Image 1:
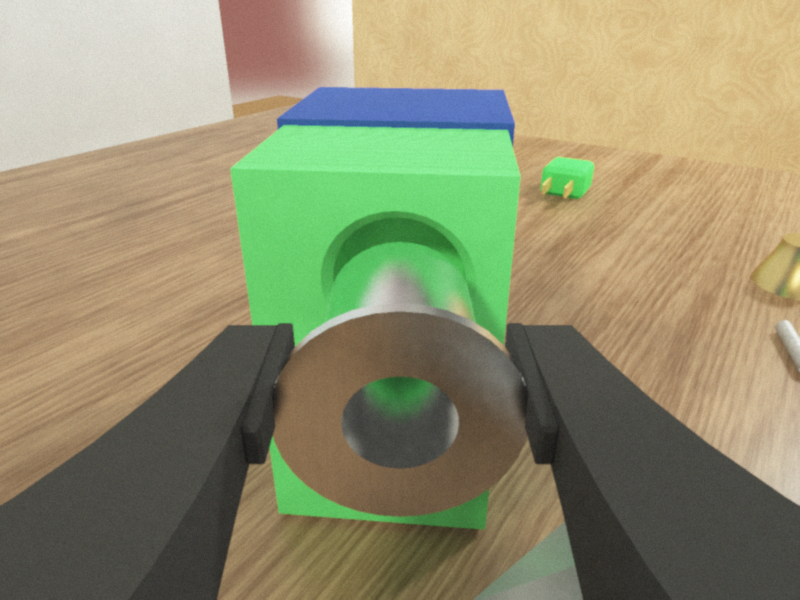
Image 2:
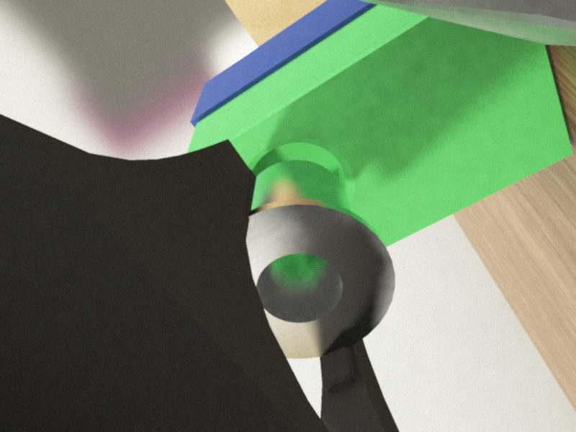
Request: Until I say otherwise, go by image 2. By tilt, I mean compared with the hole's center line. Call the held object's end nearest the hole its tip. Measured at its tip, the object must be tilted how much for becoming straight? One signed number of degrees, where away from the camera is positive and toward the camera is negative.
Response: -4.9°

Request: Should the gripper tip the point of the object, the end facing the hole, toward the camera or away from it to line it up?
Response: Toward the camera

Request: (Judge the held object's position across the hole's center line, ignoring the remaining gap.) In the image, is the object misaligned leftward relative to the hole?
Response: Yes

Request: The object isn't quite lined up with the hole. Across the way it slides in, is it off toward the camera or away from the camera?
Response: toward

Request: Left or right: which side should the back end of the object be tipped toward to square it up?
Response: Right

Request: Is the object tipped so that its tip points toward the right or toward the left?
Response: Its tip points toward the right.
